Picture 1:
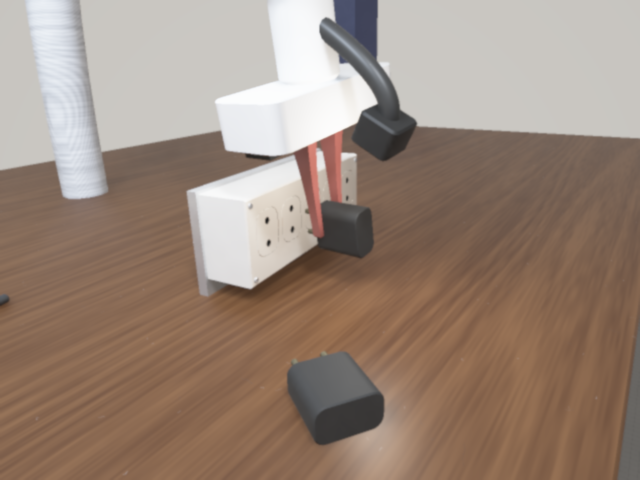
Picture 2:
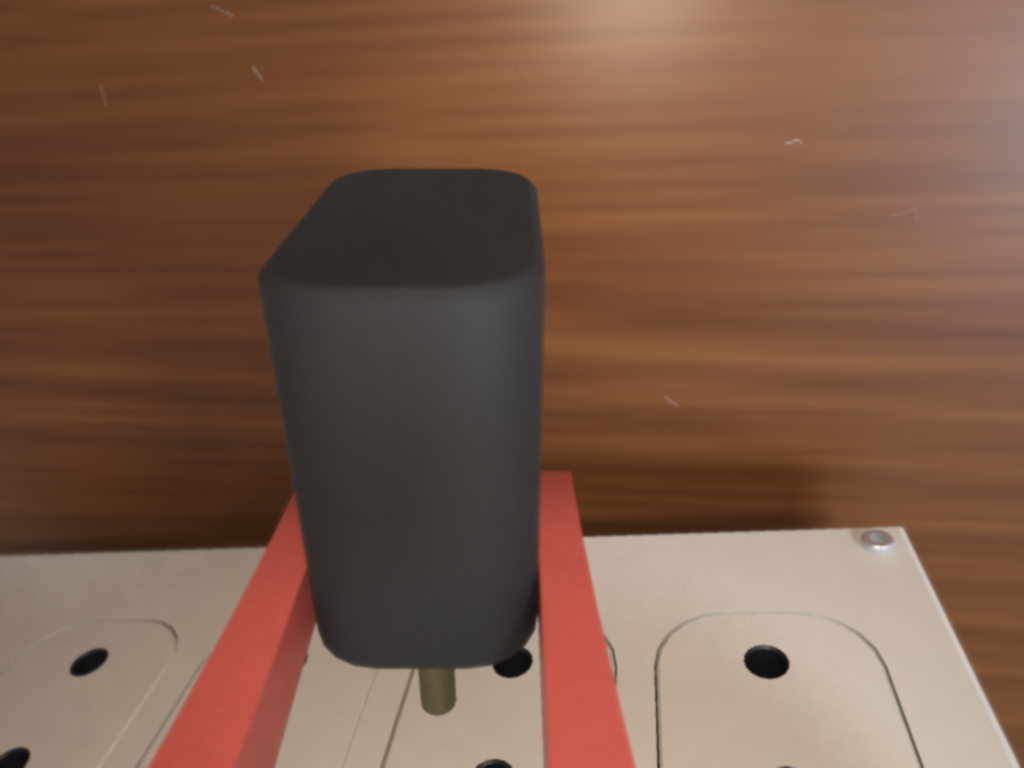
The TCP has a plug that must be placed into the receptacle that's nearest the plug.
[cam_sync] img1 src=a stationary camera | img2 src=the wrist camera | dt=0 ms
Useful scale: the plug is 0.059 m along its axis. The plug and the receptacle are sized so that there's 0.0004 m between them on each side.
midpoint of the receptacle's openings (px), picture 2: (503, 716)
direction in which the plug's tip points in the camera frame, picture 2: [0.00, 0.87, 0.49]
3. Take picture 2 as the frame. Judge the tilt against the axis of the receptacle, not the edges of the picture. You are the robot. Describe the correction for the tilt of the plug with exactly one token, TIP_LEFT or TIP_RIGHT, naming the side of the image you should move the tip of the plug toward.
TIP_RIGHT
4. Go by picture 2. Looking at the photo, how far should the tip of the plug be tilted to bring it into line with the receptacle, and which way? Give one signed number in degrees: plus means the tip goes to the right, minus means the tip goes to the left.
8°
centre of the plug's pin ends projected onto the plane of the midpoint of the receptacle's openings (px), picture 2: (460, 701)
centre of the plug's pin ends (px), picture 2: (444, 643)
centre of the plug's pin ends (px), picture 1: (307, 221)
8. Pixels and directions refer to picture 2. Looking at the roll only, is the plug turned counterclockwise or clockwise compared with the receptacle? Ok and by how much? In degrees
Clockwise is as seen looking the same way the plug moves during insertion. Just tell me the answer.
counterclockwise, 8°
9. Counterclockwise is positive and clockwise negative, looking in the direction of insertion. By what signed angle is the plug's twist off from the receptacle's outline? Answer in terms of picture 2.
+8°
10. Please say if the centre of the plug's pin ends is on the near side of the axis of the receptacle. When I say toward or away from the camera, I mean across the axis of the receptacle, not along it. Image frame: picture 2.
no
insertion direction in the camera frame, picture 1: [-0.88, -0.15, 0.46]
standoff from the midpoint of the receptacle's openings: 11.4 mm
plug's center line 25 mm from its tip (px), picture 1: (330, 225)
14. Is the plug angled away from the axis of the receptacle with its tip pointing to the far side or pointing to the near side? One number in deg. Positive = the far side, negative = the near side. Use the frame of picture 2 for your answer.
+4
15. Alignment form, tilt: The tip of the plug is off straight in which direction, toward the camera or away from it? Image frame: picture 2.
The tip is off straight by 4° away from the camera.
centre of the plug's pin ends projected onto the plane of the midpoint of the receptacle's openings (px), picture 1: (296, 219)
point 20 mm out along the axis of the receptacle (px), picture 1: (312, 222)
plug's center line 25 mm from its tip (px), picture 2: (435, 493)
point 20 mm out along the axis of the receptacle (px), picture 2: (477, 607)
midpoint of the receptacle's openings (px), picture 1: (291, 218)
